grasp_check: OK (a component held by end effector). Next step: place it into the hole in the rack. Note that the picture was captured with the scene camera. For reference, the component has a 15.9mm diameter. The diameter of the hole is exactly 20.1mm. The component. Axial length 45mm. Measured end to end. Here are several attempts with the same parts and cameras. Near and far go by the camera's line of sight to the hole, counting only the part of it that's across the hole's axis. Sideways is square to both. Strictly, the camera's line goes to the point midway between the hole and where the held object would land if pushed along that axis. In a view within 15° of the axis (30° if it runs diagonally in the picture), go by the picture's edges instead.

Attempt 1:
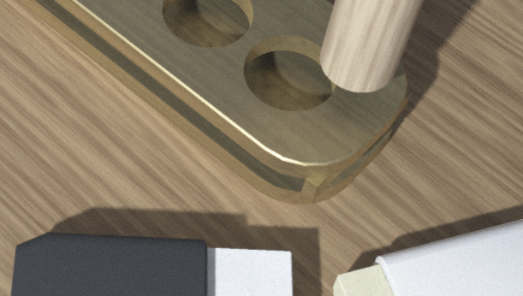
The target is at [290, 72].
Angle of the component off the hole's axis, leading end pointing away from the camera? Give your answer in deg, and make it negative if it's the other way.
0
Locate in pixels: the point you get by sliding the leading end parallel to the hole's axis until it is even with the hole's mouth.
[349, 85]
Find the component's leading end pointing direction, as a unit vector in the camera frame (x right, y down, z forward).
[-0.04, 0.49, 0.87]
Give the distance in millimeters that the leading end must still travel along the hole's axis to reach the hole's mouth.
6.7 mm

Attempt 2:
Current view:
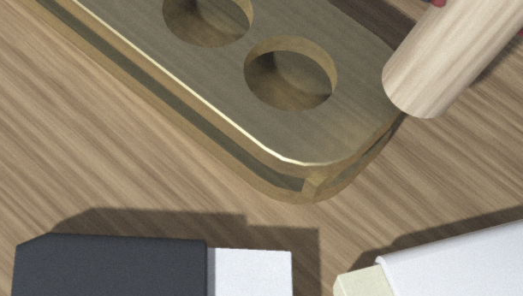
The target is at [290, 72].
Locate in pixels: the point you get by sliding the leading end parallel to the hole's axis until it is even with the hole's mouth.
[409, 98]
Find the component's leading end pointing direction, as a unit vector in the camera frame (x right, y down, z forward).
[-0.23, 0.44, 0.87]
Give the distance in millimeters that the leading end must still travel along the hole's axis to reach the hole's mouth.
3.0 mm

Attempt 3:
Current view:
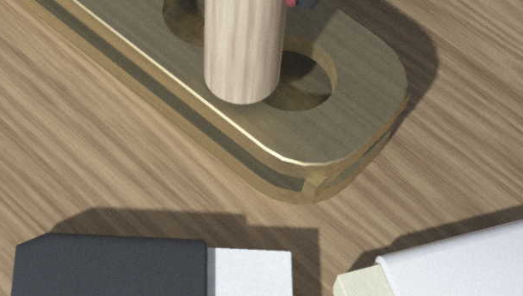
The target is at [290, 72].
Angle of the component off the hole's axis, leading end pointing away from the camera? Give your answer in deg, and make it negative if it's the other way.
0
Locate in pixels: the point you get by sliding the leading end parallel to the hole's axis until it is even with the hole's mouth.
[241, 81]
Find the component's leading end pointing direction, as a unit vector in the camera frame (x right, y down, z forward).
[0.03, 0.51, 0.86]
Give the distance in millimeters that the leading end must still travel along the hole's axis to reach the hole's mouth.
0.6 mm

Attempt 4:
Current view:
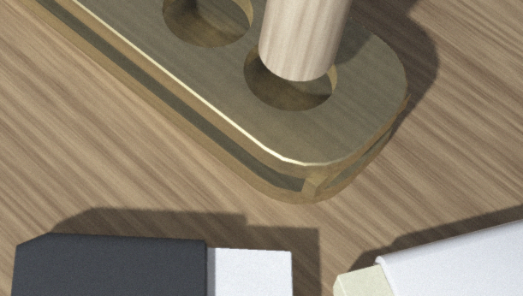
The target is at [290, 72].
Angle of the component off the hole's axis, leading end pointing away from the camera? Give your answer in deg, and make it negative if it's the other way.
0
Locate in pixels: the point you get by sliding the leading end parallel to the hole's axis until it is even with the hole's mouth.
[289, 79]
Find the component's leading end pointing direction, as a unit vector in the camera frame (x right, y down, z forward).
[-0.04, 0.49, 0.87]
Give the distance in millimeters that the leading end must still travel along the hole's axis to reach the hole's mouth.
8.3 mm

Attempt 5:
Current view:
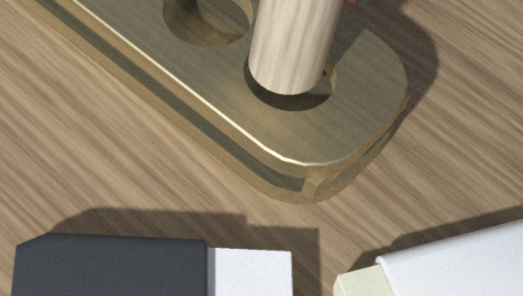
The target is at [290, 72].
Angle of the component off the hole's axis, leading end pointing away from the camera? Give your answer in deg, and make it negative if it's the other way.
0
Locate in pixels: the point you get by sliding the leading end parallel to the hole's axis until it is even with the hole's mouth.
[284, 71]
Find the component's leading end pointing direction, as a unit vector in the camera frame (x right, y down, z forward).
[-0.04, 0.49, 0.87]
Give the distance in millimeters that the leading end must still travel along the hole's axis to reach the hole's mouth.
0.5 mm

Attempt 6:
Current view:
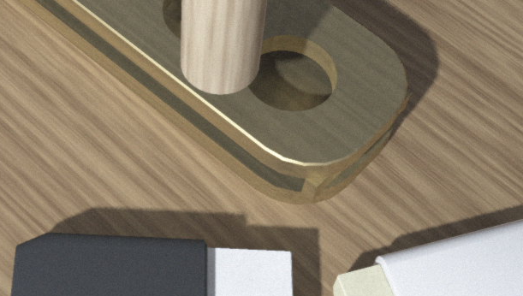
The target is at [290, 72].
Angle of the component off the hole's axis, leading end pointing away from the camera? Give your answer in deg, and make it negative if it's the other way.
0
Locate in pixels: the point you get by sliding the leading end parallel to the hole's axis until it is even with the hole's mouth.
[215, 96]
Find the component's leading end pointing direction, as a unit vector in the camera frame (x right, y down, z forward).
[0.01, 0.50, 0.86]
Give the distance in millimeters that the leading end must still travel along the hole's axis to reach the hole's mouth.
9.7 mm

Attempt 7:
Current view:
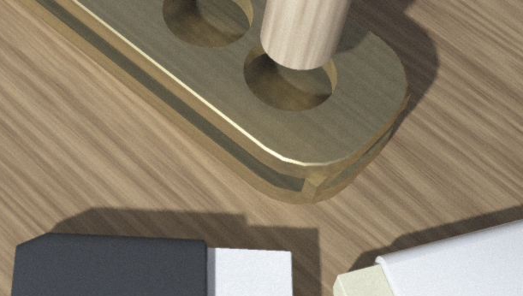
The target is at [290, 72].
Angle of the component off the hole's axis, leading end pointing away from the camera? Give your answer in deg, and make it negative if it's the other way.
0
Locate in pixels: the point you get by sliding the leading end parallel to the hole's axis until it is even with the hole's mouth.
[290, 72]
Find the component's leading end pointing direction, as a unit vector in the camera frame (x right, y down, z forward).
[-0.04, 0.49, 0.87]
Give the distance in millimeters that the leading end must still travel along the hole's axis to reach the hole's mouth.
9.7 mm
